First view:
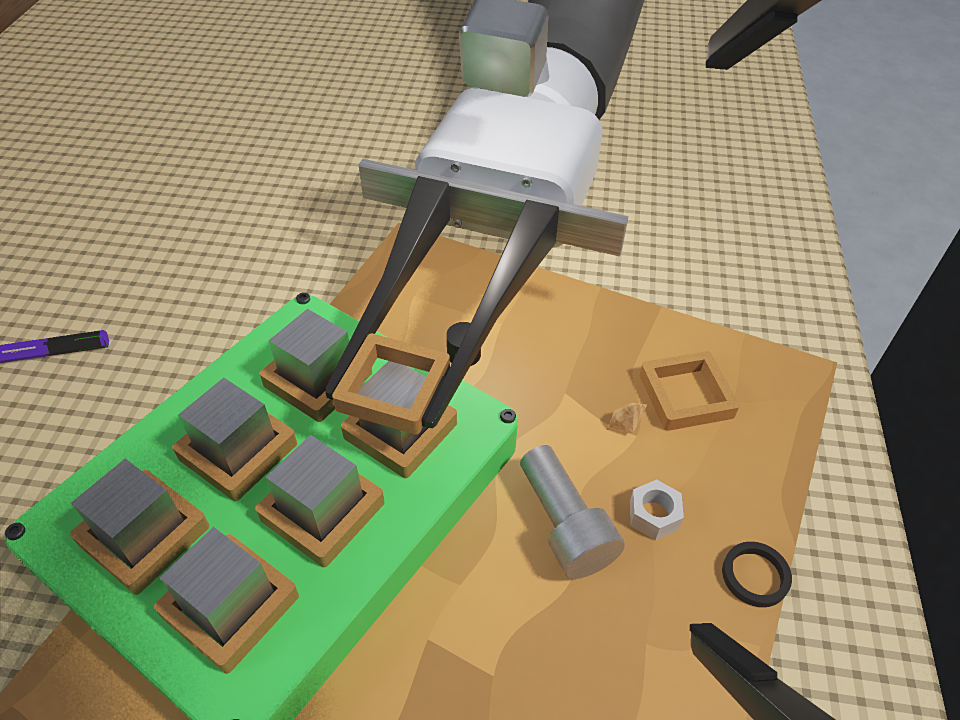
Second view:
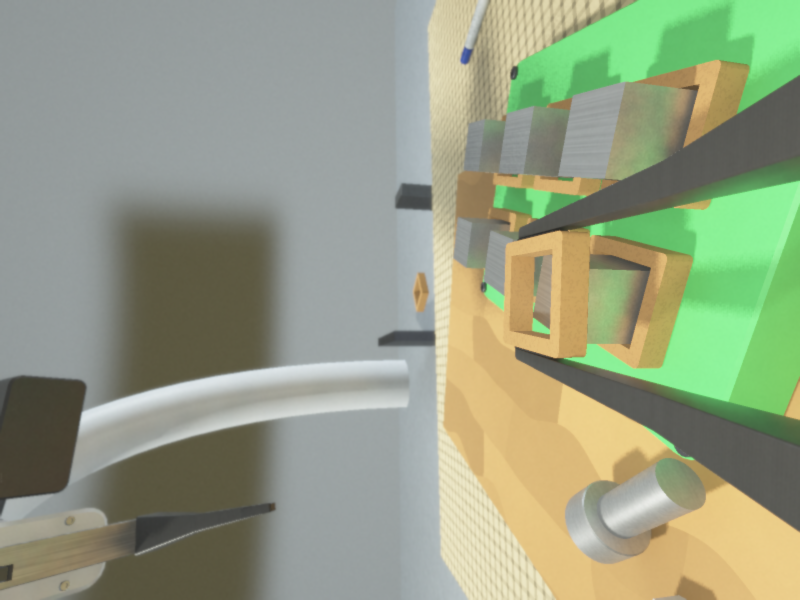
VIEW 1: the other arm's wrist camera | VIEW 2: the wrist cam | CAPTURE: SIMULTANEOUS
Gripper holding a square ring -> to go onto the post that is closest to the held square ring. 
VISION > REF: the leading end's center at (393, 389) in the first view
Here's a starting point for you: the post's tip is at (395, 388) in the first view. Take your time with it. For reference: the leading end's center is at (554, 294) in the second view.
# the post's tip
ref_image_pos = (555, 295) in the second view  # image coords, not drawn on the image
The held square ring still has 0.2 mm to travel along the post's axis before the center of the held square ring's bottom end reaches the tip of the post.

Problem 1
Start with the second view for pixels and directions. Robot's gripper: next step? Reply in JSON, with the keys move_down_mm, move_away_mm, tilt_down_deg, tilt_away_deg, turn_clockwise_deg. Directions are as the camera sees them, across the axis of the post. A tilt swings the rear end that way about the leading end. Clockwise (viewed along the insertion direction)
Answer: {"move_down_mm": 0.3, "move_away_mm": -0.8, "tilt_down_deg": 0, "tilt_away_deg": 0, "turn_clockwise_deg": 17}
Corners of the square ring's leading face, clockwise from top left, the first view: (371, 346), (451, 368), (418, 436), (333, 411)
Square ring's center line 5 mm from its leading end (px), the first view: (392, 381)
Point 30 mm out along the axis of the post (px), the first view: (389, 335)
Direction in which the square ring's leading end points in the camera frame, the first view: [-0.01, 0.65, 0.76]
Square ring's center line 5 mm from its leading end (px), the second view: (539, 294)
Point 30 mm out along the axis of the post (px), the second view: (462, 293)
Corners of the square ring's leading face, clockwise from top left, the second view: (528, 244), (591, 231), (587, 358), (525, 342)
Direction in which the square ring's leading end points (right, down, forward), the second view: [0.98, 0.02, 0.19]
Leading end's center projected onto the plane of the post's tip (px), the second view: (554, 294)
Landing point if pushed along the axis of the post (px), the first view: (393, 389)
